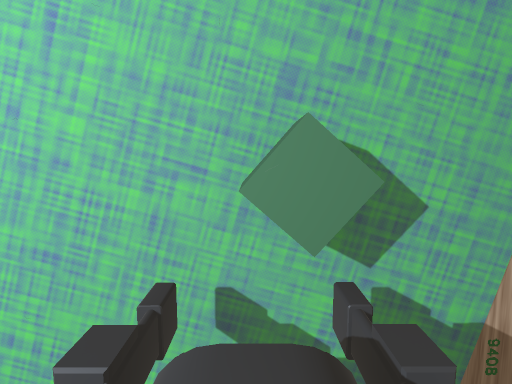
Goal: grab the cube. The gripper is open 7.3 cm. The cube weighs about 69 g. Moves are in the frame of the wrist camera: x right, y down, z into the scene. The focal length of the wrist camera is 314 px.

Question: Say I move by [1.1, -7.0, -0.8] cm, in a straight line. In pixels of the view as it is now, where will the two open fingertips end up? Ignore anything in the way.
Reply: [197, 155] and [362, 155]

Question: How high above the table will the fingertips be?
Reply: 3.1 cm

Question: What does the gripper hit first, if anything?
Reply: The cube

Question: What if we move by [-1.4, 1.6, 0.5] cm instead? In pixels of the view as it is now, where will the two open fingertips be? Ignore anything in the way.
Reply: [150, 334] and [301, 334]

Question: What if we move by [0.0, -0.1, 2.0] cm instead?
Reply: [186, 290] and [323, 290]

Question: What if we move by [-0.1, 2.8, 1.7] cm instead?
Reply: [182, 348] and [322, 348]

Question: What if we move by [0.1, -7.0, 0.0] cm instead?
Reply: [180, 155] and [335, 155]

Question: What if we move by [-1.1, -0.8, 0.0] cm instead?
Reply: [153, 289] and [308, 289]
